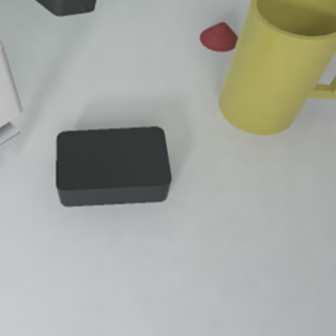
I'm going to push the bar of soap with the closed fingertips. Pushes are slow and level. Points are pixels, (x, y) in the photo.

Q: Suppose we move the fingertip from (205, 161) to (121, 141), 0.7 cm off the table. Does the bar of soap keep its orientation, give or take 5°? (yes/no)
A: no
